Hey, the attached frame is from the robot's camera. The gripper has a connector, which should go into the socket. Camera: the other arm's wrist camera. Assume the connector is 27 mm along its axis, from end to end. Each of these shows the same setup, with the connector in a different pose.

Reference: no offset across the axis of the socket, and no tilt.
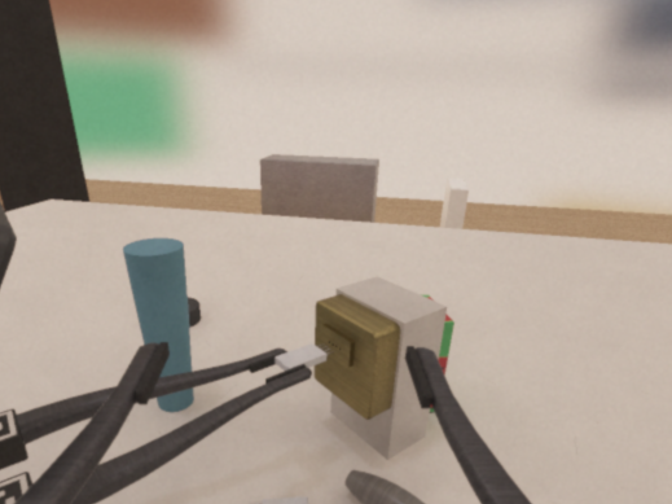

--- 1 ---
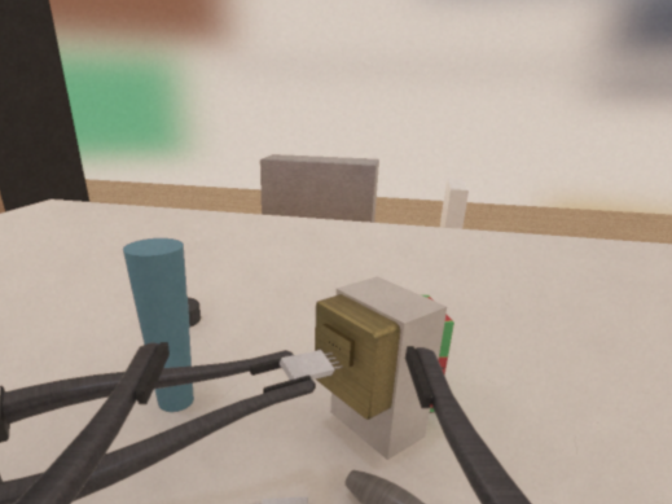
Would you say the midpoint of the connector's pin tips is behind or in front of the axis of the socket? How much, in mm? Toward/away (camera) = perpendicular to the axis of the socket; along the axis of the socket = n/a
12 mm in front
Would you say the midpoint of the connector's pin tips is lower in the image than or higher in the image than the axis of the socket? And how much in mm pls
6 mm lower
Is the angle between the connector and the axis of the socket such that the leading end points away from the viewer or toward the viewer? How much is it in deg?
6 degrees away

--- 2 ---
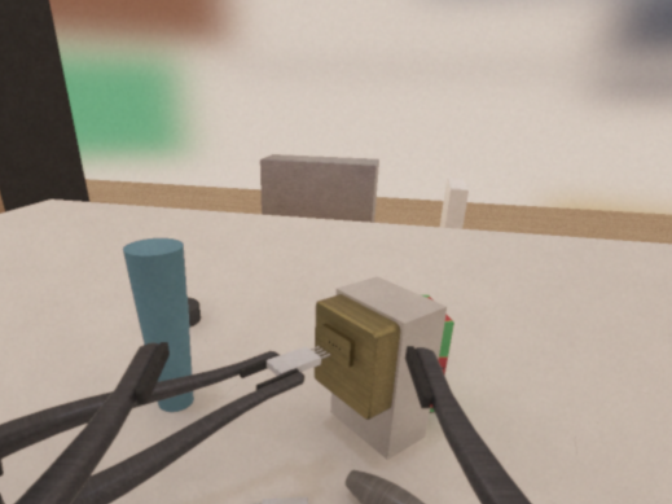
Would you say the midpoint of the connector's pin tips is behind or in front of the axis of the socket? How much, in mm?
6 mm in front
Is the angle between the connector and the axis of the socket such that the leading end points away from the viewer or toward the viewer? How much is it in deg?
0 degrees

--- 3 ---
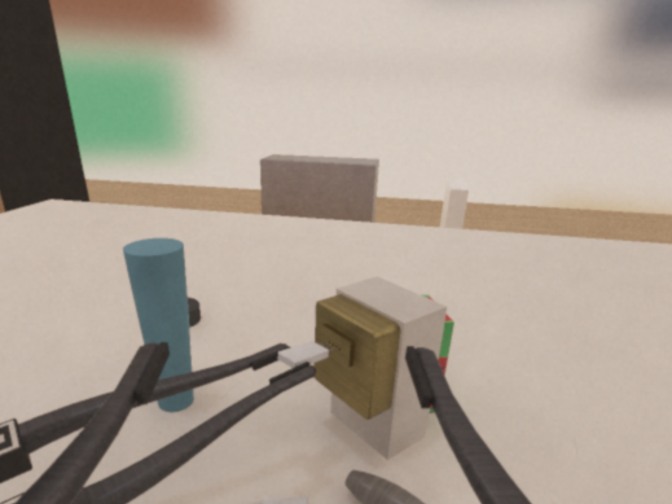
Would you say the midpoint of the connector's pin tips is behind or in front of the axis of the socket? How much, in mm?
1 mm in front
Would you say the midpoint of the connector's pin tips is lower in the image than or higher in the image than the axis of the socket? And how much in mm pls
1 mm higher
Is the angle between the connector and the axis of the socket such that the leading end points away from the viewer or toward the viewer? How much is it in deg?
10 degrees away

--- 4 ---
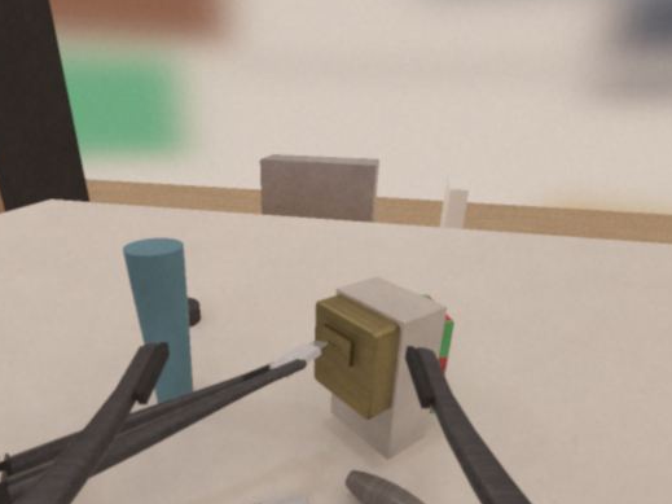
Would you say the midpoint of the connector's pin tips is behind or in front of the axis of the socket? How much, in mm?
3 mm in front
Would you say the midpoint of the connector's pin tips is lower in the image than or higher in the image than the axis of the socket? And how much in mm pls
4 mm higher
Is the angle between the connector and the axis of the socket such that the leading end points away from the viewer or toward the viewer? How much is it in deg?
1 degree away

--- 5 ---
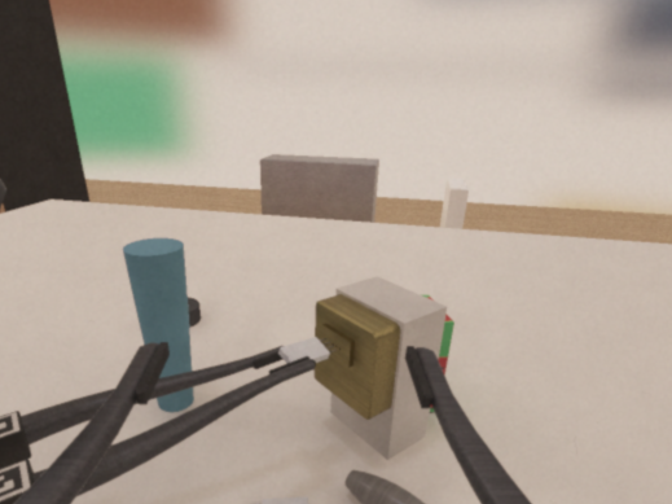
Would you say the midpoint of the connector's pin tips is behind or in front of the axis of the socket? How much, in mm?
1 mm in front
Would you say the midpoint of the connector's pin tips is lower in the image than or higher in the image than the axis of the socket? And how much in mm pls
1 mm higher
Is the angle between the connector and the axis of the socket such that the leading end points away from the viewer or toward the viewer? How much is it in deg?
5 degrees away

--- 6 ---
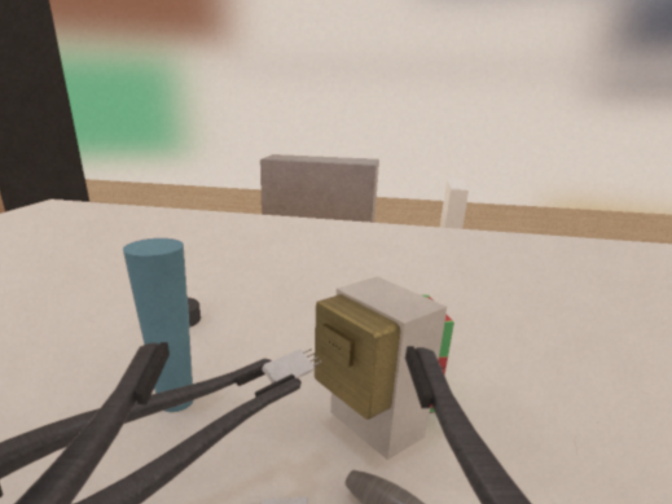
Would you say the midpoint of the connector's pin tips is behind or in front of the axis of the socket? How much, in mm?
1 mm behind
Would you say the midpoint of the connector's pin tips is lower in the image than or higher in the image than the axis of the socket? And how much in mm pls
1 mm lower
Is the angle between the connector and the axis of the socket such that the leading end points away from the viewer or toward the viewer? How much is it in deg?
4 degrees away

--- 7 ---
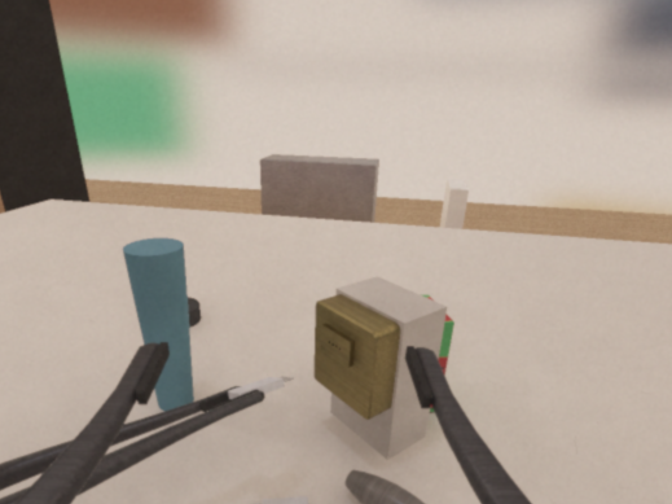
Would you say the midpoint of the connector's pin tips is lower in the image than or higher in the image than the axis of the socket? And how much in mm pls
6 mm lower
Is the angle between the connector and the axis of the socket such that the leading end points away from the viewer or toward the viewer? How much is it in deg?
3 degrees away
